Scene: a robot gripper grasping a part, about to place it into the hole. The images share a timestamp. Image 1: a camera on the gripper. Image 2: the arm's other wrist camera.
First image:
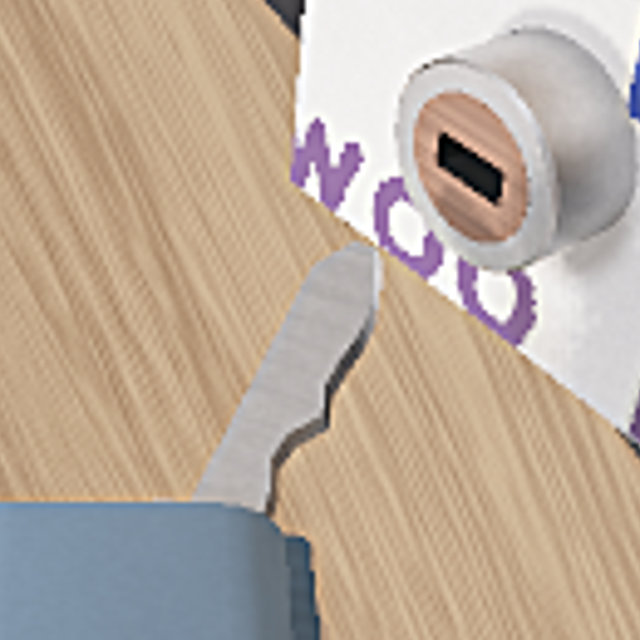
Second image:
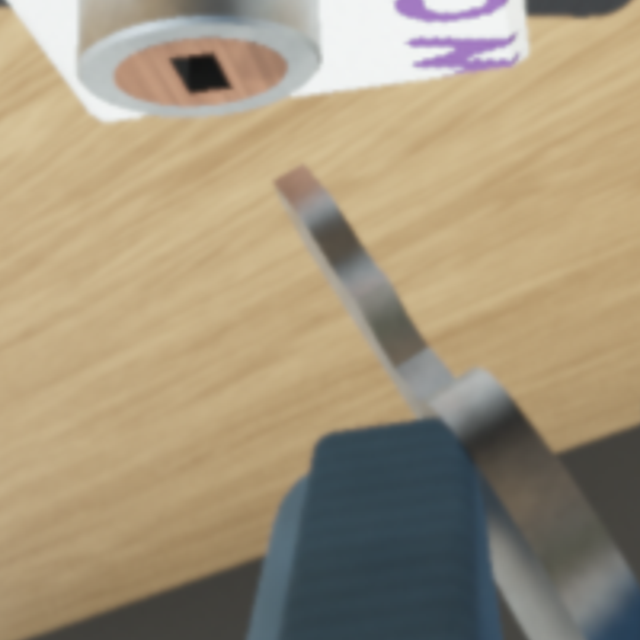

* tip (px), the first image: (368, 253)
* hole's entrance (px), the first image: (469, 168)
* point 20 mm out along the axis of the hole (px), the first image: (265, 256)
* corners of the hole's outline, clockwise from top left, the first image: (440, 129), (505, 172), (499, 207), (435, 164)
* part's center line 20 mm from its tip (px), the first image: (252, 479)
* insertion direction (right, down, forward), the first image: [0.81, -0.45, 0.37]
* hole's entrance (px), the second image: (201, 73)
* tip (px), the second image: (290, 180)
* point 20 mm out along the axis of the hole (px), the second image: (207, 362)
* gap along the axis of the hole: 8.1 mm
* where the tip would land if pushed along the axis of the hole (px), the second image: (285, 70)
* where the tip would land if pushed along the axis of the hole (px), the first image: (445, 218)
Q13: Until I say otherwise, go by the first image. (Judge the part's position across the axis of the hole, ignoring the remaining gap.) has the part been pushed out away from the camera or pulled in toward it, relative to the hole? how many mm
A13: pushed out away from the camera, 5.2 mm
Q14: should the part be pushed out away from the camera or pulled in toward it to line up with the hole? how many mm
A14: pulled in toward the camera, 5.2 mm
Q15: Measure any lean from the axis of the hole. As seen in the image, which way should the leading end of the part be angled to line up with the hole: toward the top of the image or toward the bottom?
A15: bottom
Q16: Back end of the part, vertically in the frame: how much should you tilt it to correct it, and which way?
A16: 34°, up
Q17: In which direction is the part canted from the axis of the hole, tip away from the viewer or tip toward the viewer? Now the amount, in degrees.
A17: toward, 4°
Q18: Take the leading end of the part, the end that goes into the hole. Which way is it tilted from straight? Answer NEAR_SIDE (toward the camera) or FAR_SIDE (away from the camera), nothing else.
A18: NEAR_SIDE
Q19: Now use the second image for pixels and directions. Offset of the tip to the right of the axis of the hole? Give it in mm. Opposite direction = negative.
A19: 5.9
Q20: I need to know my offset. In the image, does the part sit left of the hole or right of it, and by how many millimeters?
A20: Right of it, 5.9 mm
